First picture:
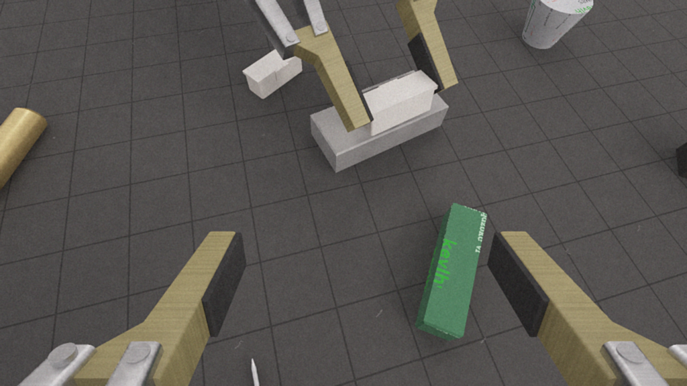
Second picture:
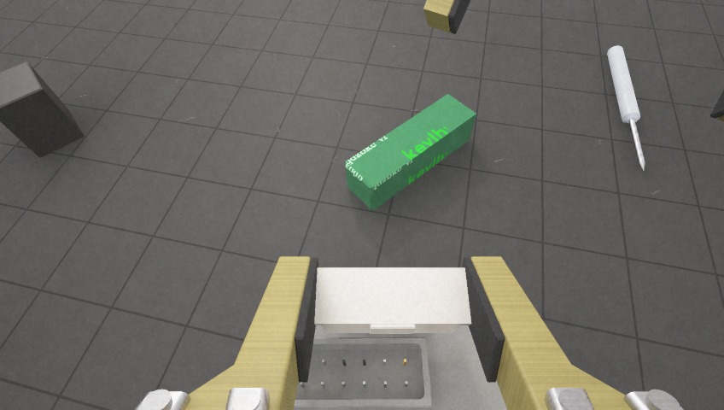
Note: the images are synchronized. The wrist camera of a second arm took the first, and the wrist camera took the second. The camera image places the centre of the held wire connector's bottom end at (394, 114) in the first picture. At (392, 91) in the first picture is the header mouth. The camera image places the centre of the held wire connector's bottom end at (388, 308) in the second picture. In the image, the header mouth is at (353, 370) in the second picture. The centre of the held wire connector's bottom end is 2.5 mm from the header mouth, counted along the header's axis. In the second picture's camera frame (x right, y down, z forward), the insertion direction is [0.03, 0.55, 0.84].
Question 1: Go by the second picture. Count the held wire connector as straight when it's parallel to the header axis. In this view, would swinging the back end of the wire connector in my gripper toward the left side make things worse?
No
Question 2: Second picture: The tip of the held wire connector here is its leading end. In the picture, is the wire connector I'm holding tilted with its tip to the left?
Yes
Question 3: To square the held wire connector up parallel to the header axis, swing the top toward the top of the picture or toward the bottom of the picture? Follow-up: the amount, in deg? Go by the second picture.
Up, 7 deg
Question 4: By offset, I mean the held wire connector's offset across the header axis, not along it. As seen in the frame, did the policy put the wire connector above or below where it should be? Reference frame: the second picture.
Above
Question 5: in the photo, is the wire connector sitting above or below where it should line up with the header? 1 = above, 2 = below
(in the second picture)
1
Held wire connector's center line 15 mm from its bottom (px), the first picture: (396, 93)
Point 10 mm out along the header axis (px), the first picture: (395, 78)
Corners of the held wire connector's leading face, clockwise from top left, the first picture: (357, 120), (415, 94), (431, 109), (371, 136)
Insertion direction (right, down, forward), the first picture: [-0.04, 0.48, 0.88]
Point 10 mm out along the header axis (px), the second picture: (351, 363)
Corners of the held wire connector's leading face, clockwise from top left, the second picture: (324, 284), (450, 284), (455, 333), (322, 333)
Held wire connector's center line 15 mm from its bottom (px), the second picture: (391, 296)
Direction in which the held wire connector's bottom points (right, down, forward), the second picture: [0.00, 0.44, 0.90]
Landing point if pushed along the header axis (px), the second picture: (388, 311)
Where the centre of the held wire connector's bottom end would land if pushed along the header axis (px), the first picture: (393, 117)
